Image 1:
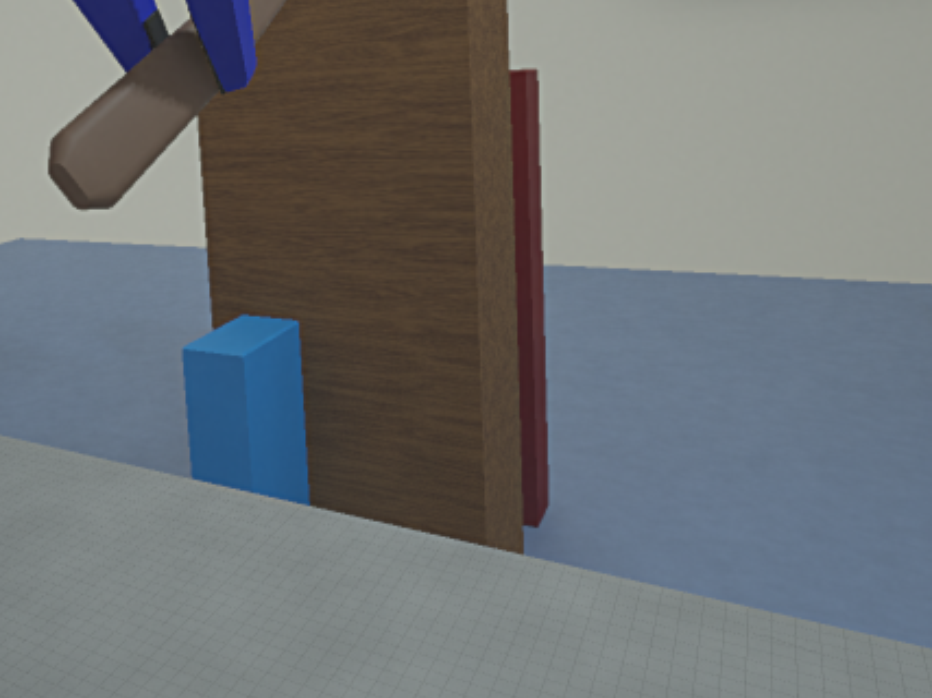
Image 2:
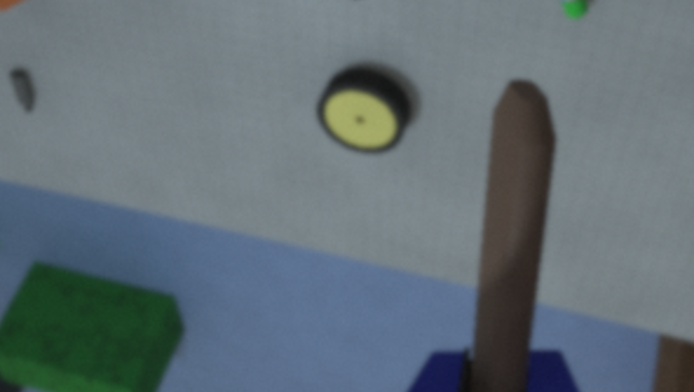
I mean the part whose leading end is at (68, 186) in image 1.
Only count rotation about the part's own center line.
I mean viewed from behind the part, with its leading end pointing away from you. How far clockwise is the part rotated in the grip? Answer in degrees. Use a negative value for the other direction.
17
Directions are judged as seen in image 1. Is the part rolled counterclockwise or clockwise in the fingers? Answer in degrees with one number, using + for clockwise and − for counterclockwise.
-17
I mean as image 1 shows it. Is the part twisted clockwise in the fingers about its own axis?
No
